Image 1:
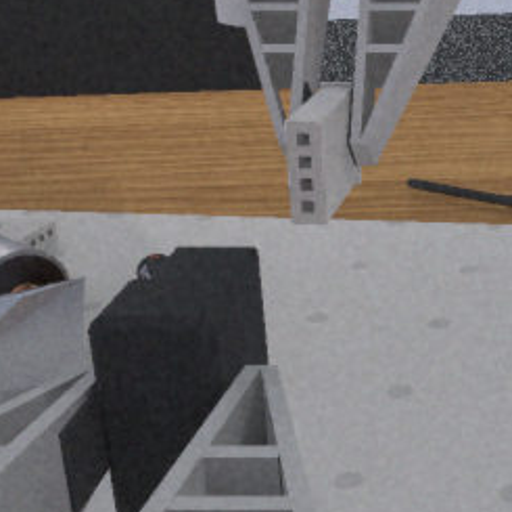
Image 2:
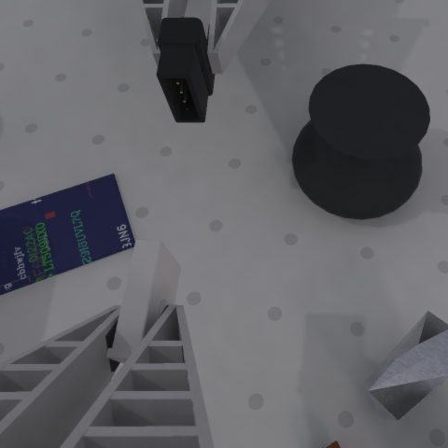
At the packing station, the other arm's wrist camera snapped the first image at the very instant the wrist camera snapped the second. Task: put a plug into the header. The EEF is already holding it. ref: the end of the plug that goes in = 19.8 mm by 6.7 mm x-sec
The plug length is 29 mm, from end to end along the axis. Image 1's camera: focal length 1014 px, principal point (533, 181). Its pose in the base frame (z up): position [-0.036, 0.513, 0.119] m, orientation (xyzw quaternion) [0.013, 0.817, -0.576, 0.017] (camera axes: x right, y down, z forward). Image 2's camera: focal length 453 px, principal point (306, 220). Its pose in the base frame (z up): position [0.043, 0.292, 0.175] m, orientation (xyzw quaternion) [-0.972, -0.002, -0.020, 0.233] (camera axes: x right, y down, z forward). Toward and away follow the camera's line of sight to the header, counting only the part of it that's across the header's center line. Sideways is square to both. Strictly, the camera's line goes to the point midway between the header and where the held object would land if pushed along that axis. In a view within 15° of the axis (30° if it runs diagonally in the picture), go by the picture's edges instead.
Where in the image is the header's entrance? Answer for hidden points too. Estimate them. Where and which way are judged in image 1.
(225, 329)
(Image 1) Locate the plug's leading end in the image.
(305, 173)
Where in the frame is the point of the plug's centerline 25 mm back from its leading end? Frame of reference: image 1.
(337, 137)
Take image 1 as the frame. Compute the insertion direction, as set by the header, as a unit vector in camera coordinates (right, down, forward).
[0.00, 0.32, -0.95]
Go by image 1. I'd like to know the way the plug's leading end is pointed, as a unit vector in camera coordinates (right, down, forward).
[-0.05, 0.30, -0.95]
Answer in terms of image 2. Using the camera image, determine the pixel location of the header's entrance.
(182, 100)
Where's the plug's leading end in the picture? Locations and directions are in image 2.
(160, 253)
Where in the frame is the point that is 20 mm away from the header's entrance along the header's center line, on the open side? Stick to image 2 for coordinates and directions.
(174, 151)
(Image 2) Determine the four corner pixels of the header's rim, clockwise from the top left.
(162, 78), (185, 78), (199, 120), (179, 120)
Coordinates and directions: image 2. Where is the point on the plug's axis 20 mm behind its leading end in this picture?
(145, 328)
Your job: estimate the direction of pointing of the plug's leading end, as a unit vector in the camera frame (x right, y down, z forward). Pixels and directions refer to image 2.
[0.04, -0.90, 0.42]
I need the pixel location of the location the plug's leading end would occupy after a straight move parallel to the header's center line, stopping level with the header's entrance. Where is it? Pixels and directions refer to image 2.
(183, 94)
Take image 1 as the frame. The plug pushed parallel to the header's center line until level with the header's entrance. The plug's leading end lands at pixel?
(214, 308)
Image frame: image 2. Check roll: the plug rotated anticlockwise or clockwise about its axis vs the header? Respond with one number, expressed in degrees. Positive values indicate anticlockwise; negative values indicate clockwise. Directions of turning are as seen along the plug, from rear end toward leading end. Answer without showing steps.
0
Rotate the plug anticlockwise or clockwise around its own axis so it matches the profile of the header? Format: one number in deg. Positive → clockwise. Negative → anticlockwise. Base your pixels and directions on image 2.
0
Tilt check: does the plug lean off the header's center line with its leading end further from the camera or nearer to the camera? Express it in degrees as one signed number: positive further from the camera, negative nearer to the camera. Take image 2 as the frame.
-2
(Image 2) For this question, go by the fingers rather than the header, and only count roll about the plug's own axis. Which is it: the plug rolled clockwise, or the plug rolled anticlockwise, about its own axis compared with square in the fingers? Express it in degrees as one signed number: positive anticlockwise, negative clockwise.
0
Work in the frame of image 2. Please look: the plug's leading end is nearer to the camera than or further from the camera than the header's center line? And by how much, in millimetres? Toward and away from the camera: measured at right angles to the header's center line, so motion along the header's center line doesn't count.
nearer, 3.3 mm
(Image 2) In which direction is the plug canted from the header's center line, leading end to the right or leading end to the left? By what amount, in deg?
right, 2°
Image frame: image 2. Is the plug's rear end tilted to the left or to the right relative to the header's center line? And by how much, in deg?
left, 2°
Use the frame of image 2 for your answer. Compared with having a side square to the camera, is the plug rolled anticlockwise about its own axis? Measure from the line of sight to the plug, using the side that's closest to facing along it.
yes
